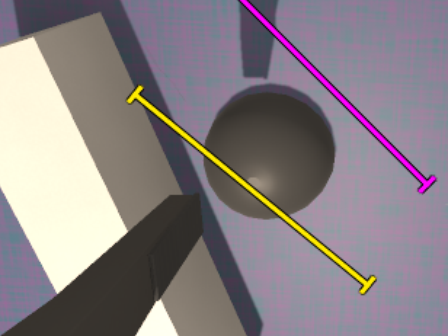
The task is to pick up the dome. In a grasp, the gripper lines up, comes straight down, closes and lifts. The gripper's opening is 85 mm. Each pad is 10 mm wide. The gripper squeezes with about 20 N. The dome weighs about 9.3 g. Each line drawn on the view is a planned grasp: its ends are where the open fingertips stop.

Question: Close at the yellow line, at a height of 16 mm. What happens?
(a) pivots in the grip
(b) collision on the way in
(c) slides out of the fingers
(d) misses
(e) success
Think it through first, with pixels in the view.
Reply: Open fingertips: (135, 94) and (367, 285)
Way in: clear.
The fingers overlap it by 3 mm from their tips.
They meet a corner or a slope.
That's too steep for friction to hold.
Answer: c
